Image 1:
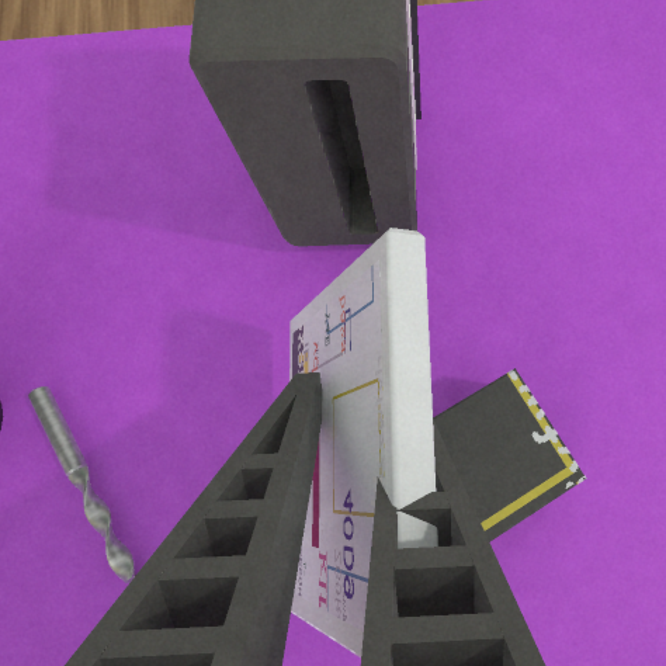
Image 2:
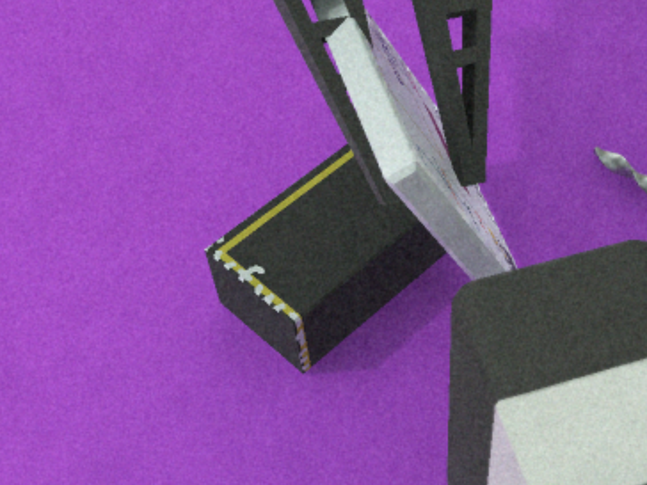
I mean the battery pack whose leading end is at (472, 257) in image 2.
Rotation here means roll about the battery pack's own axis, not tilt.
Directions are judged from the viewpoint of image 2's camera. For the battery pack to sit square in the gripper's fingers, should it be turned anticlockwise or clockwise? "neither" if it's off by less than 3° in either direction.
Clockwise
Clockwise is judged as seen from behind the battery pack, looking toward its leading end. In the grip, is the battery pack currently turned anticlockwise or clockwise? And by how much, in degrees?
Clockwise, 25.4°
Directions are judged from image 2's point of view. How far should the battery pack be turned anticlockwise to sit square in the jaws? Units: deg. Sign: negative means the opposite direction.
-25.4
